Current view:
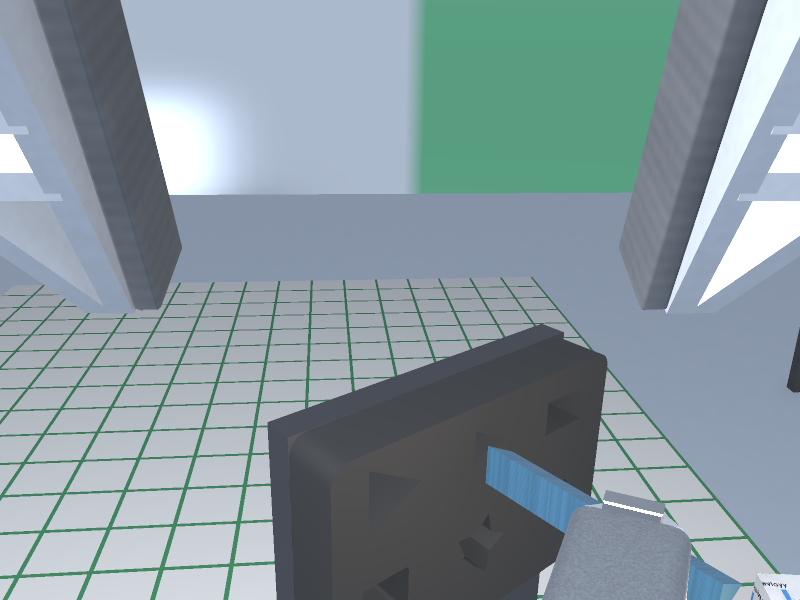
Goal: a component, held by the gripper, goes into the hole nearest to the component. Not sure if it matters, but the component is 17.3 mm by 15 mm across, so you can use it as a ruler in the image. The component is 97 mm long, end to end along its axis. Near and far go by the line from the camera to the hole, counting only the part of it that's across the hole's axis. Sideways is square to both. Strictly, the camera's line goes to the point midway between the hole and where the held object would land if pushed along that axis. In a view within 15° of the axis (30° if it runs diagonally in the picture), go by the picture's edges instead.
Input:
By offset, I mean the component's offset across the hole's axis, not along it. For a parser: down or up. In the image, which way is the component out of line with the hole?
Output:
down
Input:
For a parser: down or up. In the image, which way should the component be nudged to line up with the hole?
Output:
up
